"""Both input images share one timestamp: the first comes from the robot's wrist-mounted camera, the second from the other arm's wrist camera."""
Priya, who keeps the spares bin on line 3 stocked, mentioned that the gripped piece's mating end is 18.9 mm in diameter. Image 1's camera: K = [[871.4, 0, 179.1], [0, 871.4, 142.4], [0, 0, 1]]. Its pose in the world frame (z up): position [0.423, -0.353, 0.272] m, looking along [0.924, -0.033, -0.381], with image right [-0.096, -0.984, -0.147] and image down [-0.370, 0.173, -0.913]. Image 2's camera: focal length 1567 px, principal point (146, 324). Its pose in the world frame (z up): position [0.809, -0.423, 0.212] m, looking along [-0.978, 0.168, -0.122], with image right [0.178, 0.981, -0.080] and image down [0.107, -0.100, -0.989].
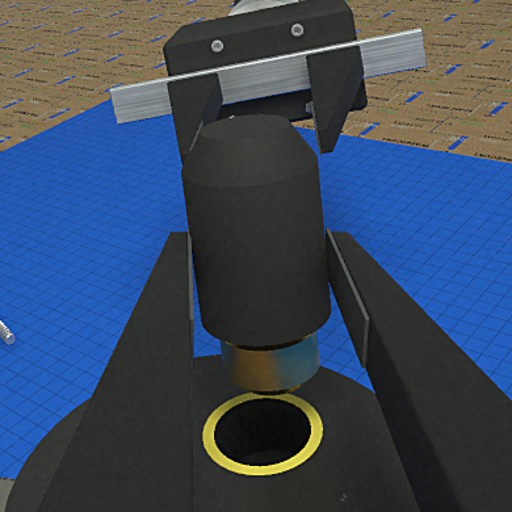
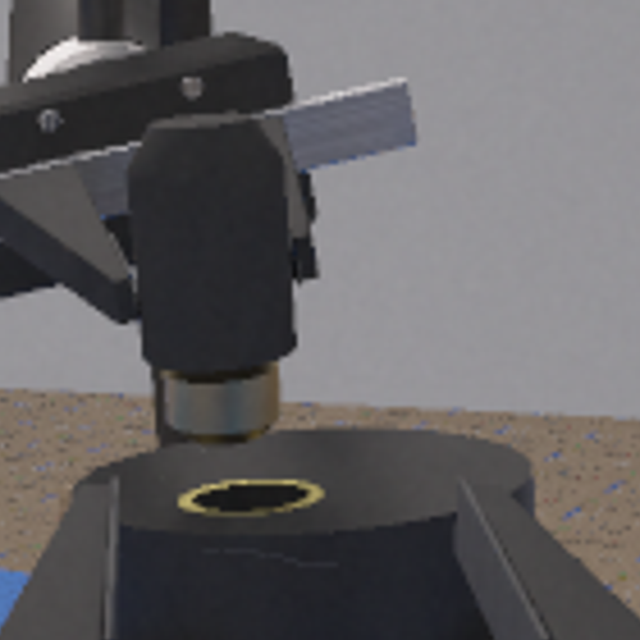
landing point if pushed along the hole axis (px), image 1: (278, 423)

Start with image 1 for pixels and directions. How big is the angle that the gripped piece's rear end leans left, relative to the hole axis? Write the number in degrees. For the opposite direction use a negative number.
-1.1

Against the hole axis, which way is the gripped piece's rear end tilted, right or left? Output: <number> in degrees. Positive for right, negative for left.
+1.1
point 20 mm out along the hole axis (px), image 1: (250, 348)
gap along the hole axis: 11.5 mm

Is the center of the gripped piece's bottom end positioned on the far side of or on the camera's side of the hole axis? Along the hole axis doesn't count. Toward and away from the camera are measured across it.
far side
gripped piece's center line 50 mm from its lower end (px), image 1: (245, 133)
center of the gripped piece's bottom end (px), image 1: (272, 376)
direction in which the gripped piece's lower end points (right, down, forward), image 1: [0.13, 0.95, 0.27]
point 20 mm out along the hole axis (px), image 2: (242, 378)
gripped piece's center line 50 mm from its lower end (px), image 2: (201, 128)

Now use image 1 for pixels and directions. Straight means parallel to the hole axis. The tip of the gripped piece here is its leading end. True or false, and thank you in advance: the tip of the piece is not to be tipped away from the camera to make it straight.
False
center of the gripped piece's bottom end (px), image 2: (226, 432)
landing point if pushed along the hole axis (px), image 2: (231, 501)
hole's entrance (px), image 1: (262, 430)
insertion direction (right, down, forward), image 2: [0.08, 0.99, 0.12]
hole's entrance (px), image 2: (250, 496)
